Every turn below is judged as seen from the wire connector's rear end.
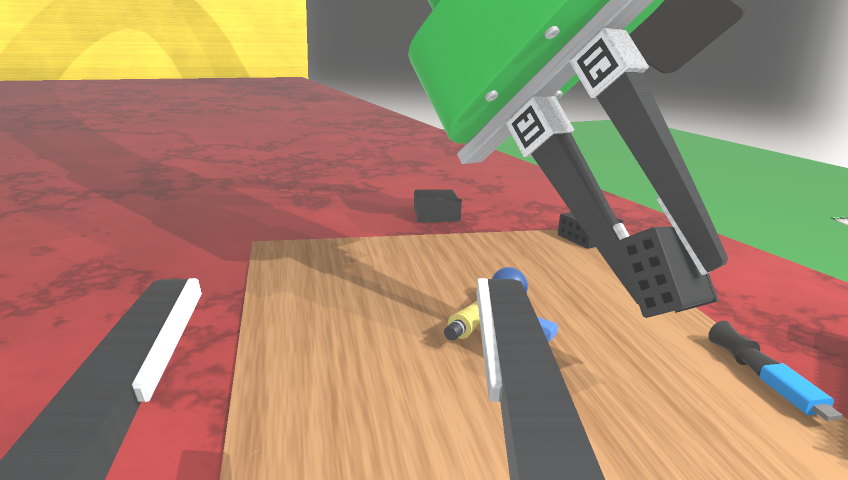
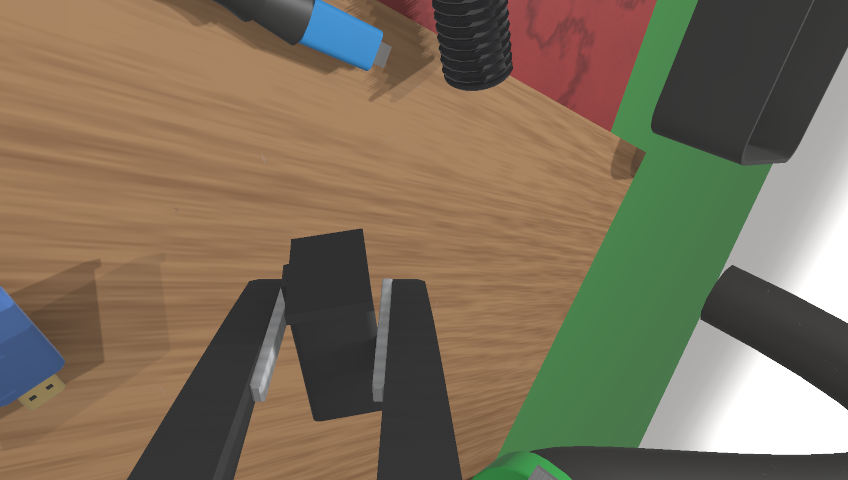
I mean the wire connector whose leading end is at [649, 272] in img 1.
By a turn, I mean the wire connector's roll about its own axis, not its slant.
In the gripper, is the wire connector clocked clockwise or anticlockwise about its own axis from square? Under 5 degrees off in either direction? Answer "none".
anticlockwise
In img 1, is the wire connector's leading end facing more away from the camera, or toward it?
toward
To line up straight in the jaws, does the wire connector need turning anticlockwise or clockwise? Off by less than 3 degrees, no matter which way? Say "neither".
clockwise
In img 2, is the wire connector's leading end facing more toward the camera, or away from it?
away
